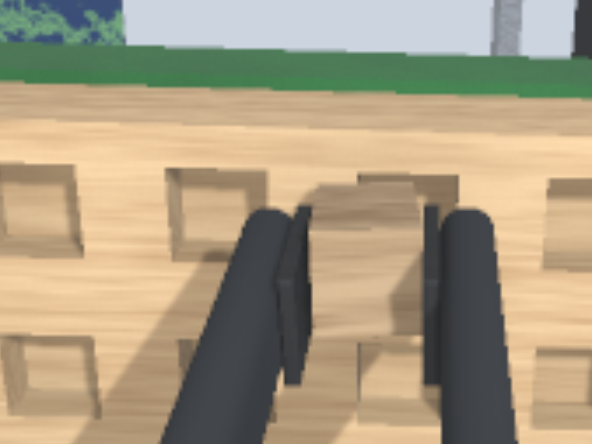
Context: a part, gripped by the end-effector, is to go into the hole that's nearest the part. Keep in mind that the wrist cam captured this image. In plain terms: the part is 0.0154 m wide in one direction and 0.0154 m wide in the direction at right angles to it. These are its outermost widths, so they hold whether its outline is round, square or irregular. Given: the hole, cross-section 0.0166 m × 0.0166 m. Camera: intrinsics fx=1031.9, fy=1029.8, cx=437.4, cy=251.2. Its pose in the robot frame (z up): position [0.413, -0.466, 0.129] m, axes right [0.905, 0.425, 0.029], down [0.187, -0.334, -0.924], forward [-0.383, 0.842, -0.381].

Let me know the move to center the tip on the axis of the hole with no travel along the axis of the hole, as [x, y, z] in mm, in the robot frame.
[5.9, 2.8, 0.4]

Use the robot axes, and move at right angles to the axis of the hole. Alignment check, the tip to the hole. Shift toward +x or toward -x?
+x

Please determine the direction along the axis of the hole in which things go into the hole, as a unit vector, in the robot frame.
[-0.43, 0.90, 0.00]

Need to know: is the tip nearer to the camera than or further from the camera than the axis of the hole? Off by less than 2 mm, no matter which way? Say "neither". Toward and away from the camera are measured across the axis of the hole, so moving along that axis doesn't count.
neither

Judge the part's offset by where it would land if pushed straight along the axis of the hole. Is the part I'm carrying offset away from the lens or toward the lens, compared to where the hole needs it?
It's offset away from the lens.

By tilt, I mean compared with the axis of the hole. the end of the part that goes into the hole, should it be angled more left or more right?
right

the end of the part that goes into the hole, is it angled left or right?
left

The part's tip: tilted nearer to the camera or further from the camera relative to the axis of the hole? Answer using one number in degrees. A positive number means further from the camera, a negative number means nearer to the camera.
6
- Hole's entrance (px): (407,221)
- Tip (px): (366,228)
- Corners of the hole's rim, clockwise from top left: (356,172), (459,175), (455,268), (356,266)
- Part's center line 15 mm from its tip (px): (367,255)
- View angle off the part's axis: 16°
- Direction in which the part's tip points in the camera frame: [-0.07, -0.29, 0.95]
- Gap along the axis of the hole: 2.8 mm
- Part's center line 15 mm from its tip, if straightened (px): (360,264)
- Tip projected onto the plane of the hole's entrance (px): (367,222)
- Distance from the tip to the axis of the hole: 6.6 mm
